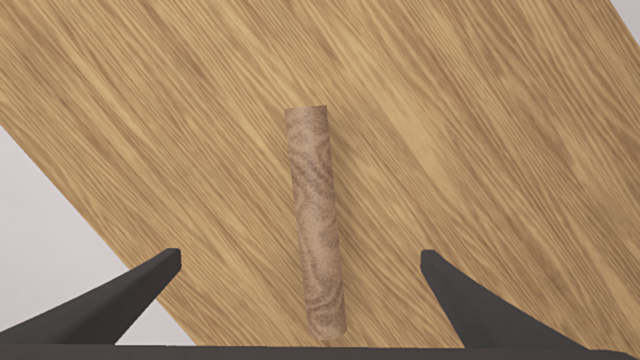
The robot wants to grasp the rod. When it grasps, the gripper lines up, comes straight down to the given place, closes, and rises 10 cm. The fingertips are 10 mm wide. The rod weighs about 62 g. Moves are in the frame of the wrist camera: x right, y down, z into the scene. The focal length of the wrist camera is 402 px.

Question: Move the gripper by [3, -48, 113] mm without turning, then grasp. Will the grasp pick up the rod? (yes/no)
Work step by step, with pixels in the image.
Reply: Open fingertips: [242, 155] and [382, 156]
Their height above the table: 14 mm
Way in: clear.
The fingers overlap it by 15 mm from their tips.
Width at the pads: 28 mm
Once gripped, the pads press on it about 5° from head-on.
Weight: about 62 g
Center of mass: [316, 223], 47 mm horizontally from the middle of where it's gripped
The pads can hold that.
Answer: yes
